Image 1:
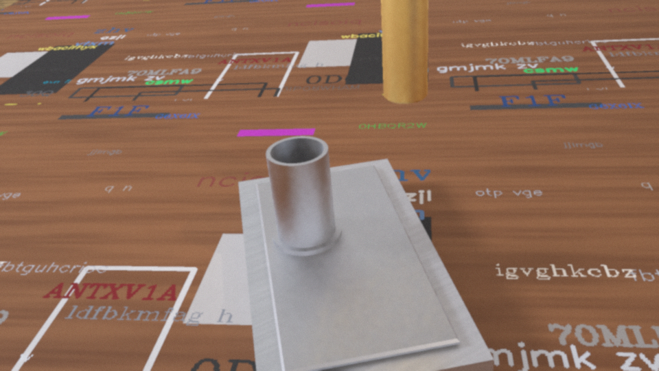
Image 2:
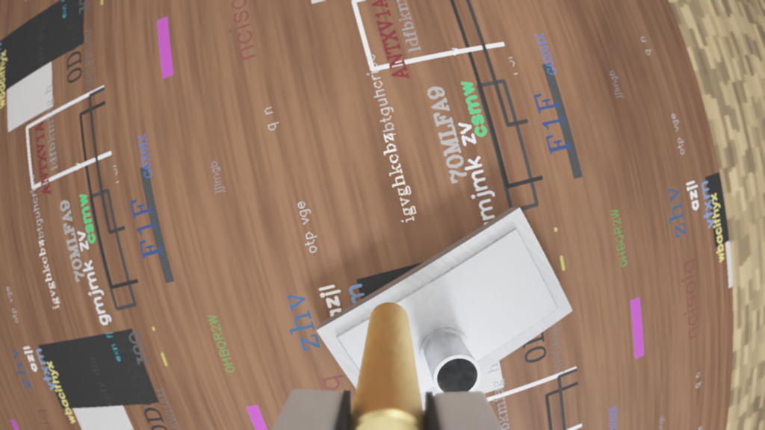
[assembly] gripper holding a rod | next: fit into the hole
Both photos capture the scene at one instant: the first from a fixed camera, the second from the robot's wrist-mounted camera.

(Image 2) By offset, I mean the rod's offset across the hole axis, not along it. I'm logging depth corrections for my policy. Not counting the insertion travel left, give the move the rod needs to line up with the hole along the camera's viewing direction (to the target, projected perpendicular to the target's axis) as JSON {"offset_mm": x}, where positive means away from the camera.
{"offset_mm": 36.3}
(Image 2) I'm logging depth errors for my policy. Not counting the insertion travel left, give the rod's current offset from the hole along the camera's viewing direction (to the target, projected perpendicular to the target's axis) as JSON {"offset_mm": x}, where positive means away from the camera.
{"offset_mm": -36.3}
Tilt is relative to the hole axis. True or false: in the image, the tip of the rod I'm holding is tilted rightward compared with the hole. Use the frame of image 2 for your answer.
True
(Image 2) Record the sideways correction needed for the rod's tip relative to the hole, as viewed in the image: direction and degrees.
Left, 2°
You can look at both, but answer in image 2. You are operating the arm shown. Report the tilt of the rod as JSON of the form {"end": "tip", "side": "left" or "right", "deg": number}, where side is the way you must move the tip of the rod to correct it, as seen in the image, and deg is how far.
{"end": "tip", "side": "left", "deg": 2}
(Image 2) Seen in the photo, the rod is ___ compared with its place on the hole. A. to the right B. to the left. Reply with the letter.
B
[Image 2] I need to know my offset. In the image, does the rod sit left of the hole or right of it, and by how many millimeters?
Left of it, 17.7 mm
